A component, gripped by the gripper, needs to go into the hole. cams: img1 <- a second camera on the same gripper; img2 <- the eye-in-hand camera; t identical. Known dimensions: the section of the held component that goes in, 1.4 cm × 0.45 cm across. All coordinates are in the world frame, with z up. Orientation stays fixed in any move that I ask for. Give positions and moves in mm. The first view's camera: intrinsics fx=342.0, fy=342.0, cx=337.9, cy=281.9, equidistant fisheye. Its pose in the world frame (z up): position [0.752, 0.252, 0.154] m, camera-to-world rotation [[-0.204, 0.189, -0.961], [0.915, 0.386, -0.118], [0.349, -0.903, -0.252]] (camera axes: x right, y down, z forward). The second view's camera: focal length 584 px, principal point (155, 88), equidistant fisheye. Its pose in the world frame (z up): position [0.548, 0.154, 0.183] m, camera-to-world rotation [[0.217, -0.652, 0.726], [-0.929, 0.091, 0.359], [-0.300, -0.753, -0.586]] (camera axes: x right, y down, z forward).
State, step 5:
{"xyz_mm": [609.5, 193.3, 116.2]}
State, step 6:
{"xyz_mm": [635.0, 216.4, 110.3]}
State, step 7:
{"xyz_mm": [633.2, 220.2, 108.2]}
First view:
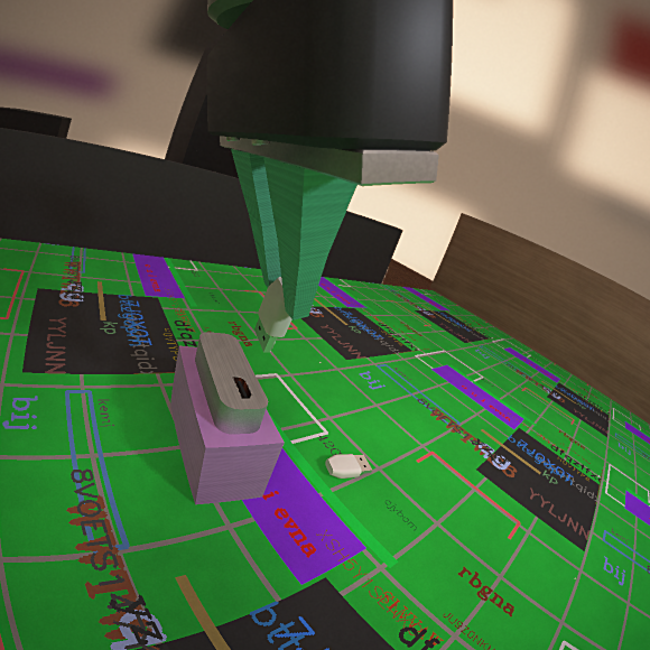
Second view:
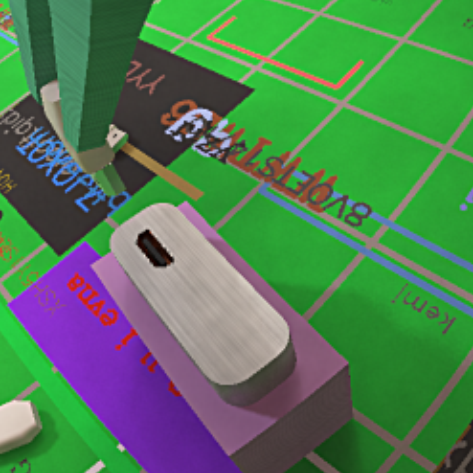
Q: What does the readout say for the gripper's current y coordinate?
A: 220.2

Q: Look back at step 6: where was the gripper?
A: [635.0, 216.4, 110.3]

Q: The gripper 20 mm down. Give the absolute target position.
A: [633.2, 220.2, 88.2]

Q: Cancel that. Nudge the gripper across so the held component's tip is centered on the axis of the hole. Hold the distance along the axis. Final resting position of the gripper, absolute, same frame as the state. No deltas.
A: [632.2, 217.0, 108.2]
